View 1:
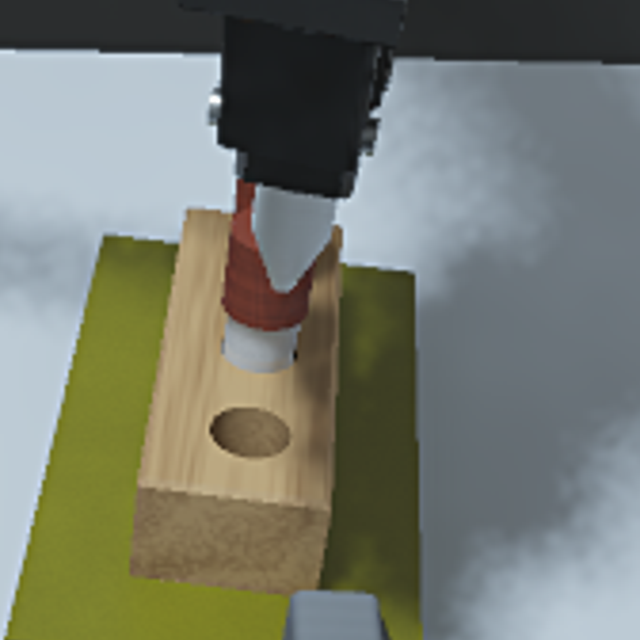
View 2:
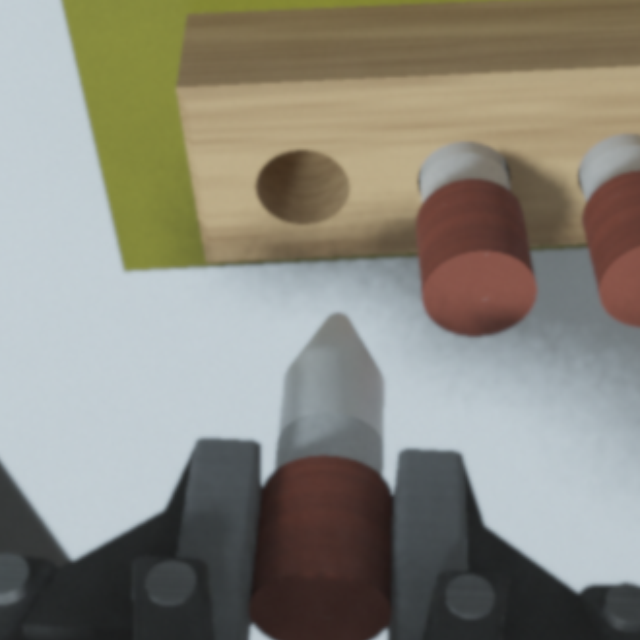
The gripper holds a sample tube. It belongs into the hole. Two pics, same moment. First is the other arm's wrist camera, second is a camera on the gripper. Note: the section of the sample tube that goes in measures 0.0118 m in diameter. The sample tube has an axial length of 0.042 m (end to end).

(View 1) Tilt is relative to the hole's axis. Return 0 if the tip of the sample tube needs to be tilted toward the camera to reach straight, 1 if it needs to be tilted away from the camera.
0

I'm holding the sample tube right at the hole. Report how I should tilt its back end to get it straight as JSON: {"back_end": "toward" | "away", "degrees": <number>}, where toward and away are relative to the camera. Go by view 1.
{"back_end": "away", "degrees": 3.0}

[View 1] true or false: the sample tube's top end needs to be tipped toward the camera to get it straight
false

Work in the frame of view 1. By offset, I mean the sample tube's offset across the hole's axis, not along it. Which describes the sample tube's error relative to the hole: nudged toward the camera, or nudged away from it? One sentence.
It's nudged away from the camera.

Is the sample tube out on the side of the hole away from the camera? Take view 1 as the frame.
Yes

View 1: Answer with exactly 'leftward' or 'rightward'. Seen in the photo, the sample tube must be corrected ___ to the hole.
leftward
